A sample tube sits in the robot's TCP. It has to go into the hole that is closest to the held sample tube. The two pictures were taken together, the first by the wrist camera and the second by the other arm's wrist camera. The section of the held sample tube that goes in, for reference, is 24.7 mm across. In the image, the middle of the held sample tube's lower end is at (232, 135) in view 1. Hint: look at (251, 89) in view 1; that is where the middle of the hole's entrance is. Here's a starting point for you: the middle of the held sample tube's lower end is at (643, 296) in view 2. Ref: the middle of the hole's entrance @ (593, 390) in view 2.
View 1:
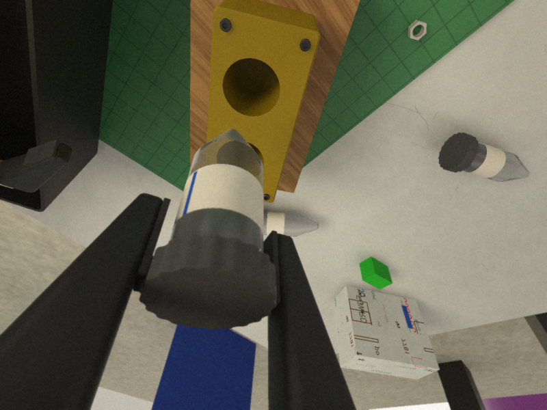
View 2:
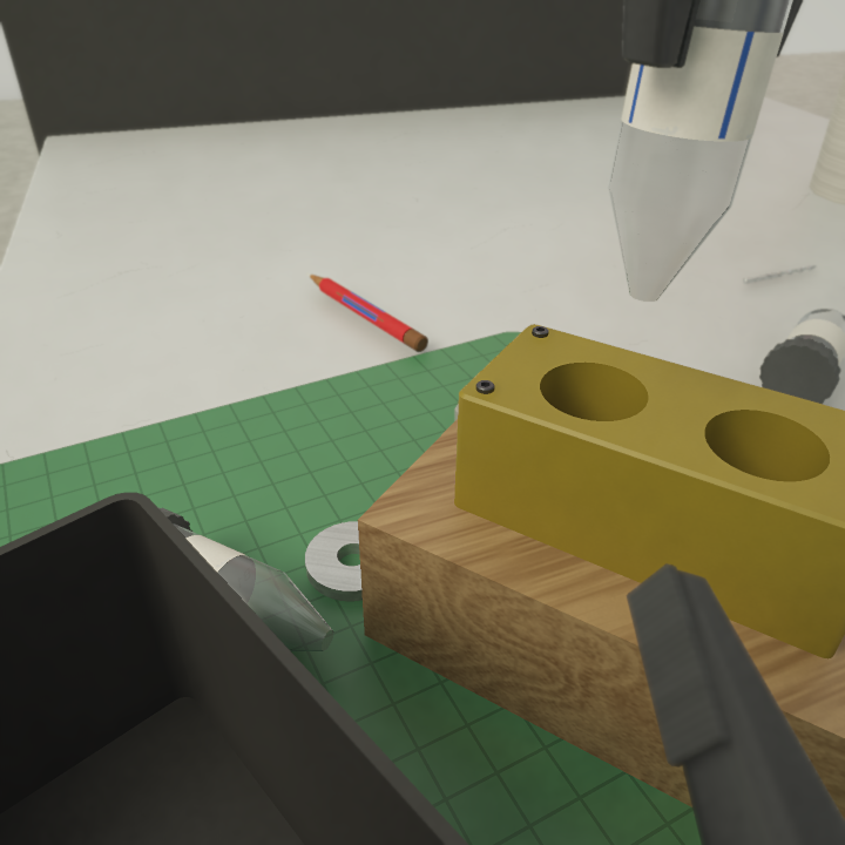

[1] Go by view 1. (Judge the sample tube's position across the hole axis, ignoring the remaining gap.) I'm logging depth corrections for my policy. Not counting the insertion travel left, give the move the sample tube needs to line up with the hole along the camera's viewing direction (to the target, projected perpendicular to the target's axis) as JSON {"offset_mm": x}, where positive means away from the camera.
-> {"offset_mm": -8.8}
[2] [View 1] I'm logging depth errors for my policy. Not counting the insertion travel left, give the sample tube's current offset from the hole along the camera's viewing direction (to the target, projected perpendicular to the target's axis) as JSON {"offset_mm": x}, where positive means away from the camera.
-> {"offset_mm": 8.8}
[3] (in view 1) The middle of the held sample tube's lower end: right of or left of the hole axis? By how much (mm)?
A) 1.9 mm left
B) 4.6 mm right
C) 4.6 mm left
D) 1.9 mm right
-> A
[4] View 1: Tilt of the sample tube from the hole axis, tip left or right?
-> left
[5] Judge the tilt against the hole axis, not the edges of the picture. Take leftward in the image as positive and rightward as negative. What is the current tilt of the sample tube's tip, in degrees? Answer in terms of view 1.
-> 5°
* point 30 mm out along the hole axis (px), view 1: (242, 118)
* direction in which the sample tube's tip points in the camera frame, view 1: [-0.03, -0.71, 0.70]
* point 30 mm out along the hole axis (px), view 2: (612, 279)
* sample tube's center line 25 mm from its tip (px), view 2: (672, 180)
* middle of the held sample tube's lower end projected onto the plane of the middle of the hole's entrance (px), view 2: (622, 406)
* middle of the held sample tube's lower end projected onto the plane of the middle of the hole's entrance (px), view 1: (242, 105)
